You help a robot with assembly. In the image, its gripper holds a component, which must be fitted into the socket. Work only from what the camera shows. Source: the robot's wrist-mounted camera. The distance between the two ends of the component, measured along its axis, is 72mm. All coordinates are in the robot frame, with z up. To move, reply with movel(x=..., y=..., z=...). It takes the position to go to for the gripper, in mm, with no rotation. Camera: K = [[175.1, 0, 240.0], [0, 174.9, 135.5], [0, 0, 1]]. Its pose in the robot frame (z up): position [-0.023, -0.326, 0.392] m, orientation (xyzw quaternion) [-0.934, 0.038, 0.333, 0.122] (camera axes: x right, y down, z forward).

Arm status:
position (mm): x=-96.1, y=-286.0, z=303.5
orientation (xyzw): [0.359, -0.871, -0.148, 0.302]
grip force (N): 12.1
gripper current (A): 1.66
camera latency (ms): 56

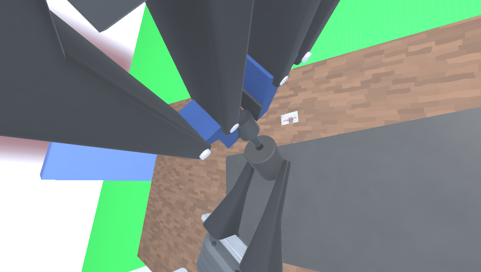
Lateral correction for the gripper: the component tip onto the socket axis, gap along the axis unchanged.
movel(x=-98.6, y=-283.4, z=302.8)
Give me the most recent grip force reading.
12.1 N
